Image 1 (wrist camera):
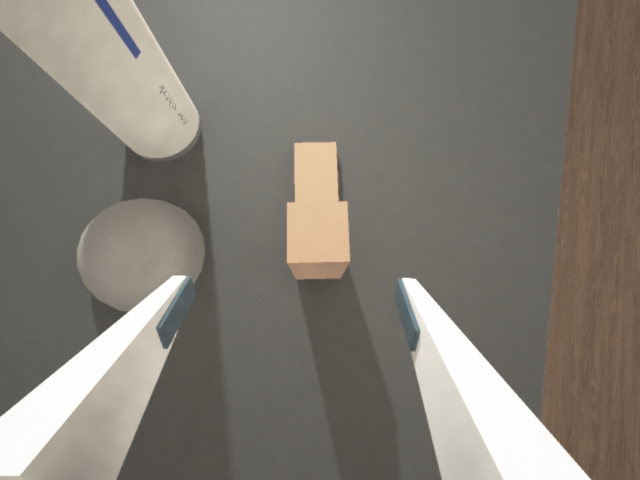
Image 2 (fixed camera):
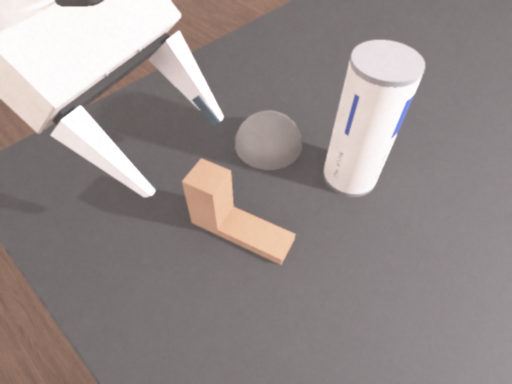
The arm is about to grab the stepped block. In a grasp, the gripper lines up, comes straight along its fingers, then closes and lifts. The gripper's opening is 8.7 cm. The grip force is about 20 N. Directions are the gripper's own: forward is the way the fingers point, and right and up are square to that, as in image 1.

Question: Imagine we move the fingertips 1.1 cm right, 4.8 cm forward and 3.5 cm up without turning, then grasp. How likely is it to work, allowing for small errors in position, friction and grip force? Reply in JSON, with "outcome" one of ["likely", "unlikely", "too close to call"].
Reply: {"outcome": "too close to call"}

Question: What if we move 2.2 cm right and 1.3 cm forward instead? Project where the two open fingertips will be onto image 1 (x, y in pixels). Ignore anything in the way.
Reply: [251, 267] and [436, 270]

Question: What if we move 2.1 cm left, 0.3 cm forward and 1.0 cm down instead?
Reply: [153, 297] and [344, 299]

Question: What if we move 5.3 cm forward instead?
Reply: [226, 227] and [376, 228]

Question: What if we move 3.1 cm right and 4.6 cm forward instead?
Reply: [277, 233] and [433, 235]

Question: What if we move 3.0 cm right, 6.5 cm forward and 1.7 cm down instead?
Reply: [281, 241] and [417, 243]

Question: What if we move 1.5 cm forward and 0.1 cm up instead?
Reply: [205, 263] and [389, 265]

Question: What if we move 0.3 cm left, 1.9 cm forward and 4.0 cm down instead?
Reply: [215, 319] and [373, 321]
